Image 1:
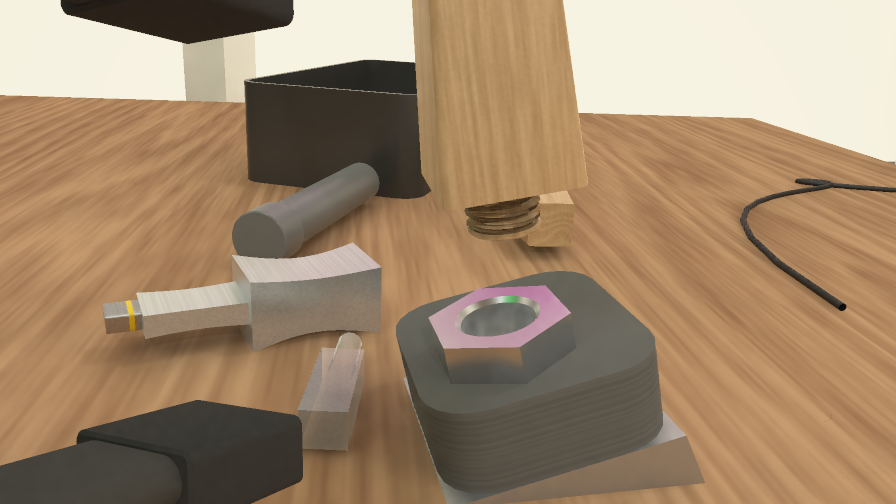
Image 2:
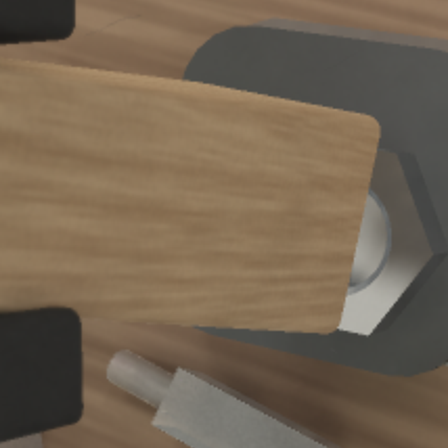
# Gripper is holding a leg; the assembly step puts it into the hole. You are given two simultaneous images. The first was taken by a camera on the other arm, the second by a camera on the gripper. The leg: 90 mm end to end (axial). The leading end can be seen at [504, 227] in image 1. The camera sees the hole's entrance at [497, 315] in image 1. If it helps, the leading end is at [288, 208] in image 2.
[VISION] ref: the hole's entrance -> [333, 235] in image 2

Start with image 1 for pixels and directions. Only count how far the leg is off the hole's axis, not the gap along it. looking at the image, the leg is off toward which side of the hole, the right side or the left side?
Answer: the right side
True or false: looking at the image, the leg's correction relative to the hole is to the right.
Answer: False
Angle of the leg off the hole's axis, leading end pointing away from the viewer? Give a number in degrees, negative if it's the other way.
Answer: 2
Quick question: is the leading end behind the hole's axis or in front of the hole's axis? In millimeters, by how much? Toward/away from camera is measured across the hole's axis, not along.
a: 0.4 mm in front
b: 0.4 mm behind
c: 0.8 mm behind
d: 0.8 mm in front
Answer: c
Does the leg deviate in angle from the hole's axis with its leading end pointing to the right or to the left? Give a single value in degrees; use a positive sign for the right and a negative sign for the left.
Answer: -4
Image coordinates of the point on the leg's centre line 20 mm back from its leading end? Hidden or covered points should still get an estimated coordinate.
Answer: [495, 134]
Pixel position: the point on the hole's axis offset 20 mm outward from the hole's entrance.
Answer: [481, 230]
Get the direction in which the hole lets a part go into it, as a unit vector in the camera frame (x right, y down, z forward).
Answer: [0.19, 0.91, 0.37]
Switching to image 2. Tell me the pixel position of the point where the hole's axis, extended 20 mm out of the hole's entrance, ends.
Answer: [280, 242]
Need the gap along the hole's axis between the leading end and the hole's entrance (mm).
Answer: 19.5
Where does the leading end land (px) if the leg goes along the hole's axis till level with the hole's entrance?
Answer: [339, 205]
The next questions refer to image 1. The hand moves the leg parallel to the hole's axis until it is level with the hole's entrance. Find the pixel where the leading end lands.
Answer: [518, 309]
